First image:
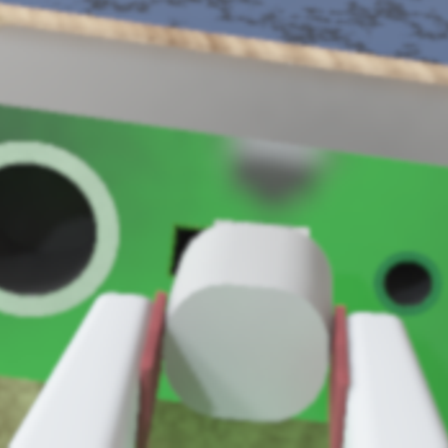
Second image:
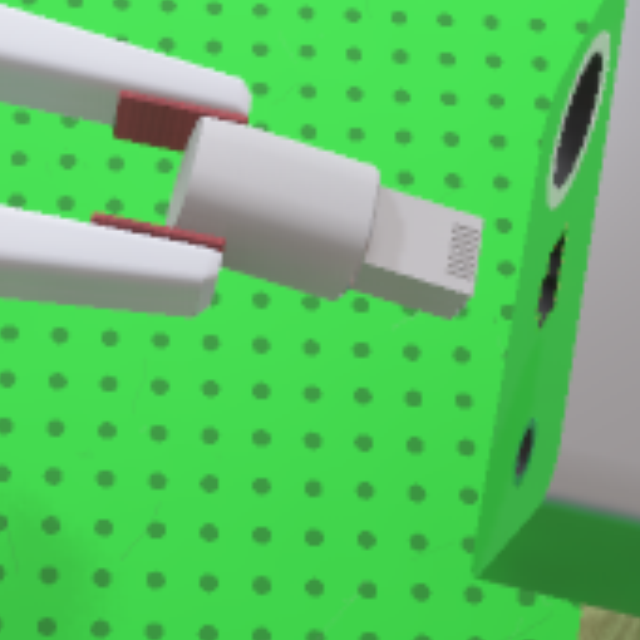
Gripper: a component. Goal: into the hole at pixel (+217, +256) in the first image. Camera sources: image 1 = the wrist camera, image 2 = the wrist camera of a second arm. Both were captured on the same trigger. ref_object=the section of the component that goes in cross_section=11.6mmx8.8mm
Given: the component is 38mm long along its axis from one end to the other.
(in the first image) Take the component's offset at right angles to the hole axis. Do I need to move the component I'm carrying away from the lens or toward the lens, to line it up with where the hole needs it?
I need to move it away from the lens.
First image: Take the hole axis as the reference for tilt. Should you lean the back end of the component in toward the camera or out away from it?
away
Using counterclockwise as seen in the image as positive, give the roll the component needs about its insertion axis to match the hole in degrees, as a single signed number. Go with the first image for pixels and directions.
-2.7
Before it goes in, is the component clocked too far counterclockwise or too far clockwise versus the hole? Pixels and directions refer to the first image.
counterclockwise
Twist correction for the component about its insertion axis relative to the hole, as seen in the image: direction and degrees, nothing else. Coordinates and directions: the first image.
clockwise 2.7°
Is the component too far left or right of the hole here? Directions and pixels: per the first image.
right
